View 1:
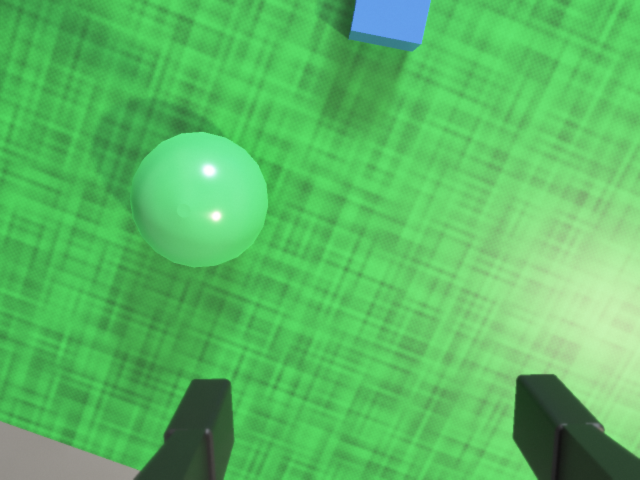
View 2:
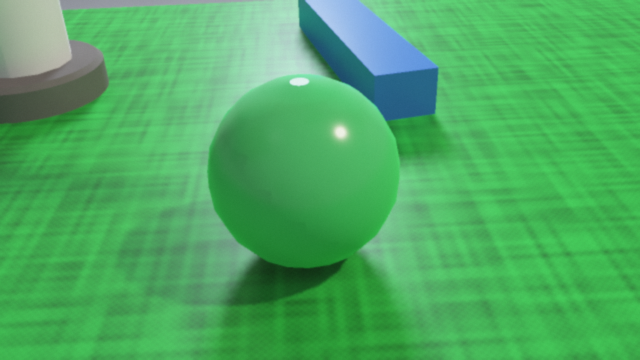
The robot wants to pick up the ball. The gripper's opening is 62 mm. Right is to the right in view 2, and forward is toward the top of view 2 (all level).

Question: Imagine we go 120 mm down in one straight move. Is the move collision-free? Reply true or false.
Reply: true
